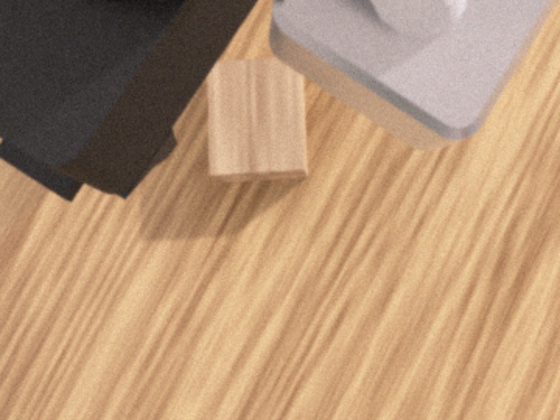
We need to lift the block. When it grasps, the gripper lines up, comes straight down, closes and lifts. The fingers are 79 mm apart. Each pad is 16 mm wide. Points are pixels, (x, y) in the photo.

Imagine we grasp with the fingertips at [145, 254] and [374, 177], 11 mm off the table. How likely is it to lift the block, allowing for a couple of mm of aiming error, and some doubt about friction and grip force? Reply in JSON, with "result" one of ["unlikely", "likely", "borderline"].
{"result": "unlikely"}
